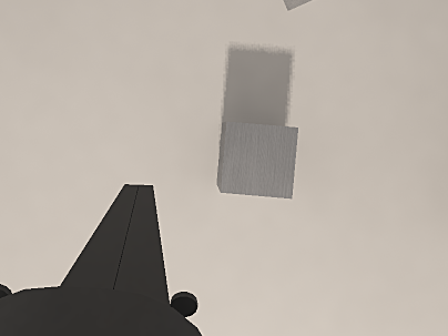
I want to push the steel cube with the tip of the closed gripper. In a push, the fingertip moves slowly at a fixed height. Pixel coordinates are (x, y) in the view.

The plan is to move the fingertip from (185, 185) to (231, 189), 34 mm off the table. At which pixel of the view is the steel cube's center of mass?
(254, 158)

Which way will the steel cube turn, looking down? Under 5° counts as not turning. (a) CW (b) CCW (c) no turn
b
